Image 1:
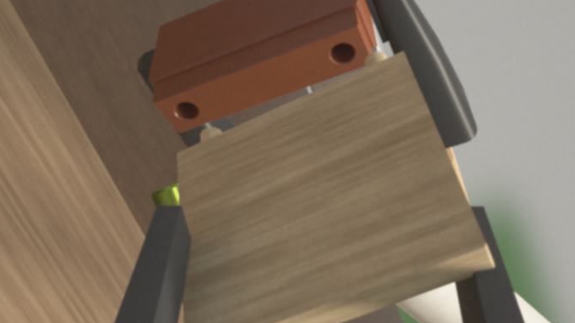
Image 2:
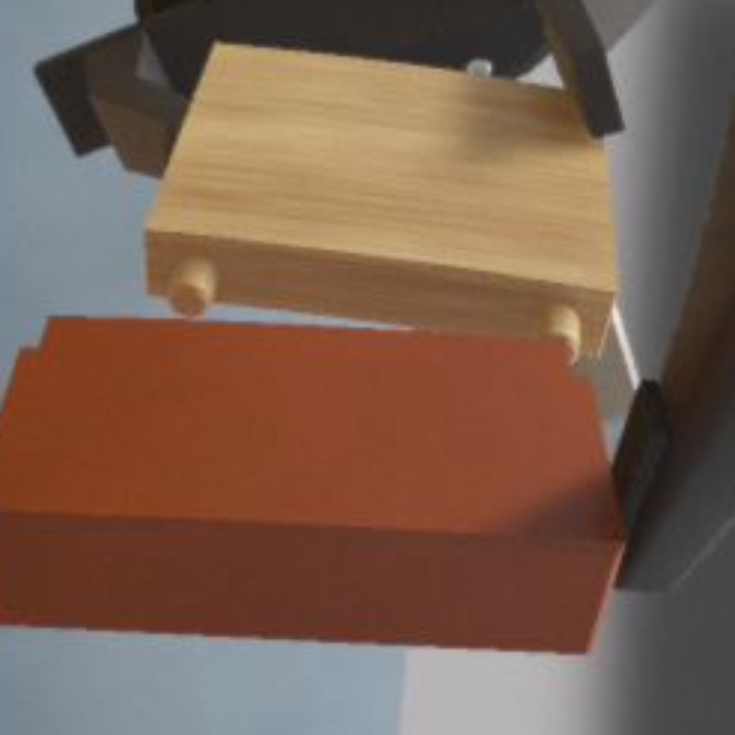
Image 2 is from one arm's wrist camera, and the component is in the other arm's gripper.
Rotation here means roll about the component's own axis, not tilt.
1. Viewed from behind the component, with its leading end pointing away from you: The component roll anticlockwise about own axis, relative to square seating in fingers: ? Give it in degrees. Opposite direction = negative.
23
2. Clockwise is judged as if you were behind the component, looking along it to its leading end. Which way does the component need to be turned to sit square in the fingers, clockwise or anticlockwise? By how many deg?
23° clockwise
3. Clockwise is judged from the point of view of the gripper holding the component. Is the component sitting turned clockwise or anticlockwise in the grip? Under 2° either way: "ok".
anticlockwise
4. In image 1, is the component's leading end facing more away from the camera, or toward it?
away
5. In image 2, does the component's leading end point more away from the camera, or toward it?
toward
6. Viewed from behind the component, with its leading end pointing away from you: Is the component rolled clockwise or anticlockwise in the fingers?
anticlockwise
